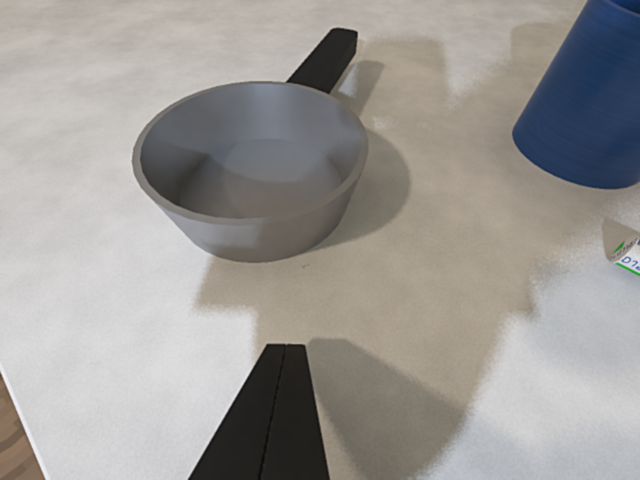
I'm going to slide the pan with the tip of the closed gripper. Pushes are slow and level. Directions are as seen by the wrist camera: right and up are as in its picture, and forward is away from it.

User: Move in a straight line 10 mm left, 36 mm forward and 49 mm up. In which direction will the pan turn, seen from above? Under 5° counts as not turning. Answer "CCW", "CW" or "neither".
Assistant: neither

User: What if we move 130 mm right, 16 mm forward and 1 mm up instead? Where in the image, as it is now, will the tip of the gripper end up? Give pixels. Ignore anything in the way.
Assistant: (605, 334)
